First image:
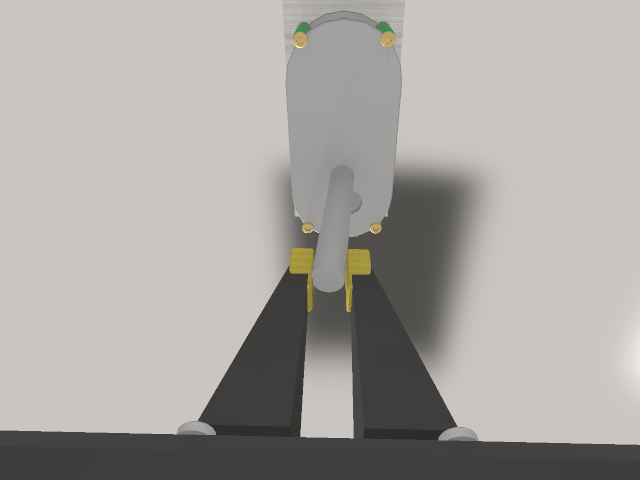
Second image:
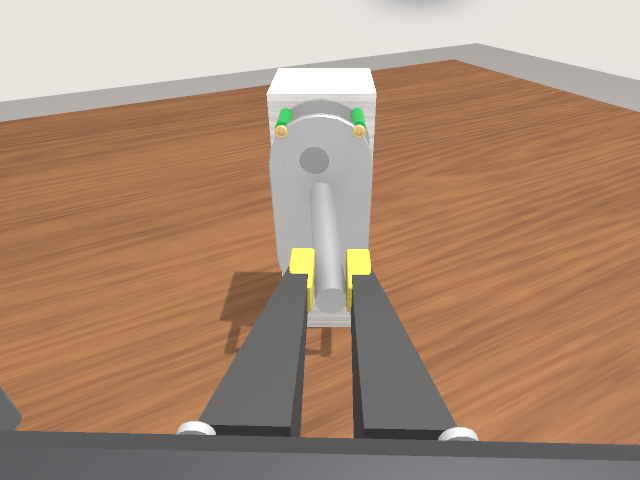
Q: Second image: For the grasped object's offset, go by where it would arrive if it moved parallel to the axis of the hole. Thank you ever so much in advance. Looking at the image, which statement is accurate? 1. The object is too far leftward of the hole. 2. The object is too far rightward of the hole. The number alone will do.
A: 2
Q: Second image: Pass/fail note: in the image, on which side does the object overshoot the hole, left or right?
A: Right
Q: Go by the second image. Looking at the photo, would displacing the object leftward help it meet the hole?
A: Yes
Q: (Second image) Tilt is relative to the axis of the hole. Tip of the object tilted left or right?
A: Left
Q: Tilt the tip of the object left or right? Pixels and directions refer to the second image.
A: Right
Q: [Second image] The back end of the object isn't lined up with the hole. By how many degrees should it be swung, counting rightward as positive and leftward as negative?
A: -4°
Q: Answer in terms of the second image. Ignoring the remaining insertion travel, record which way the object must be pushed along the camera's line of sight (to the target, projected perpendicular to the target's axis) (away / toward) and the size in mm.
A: Toward, 11.7 mm
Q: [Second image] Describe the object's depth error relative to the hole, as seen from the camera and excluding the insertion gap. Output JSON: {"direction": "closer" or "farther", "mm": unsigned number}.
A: {"direction": "farther", "mm": 11.7}
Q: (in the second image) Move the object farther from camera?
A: No
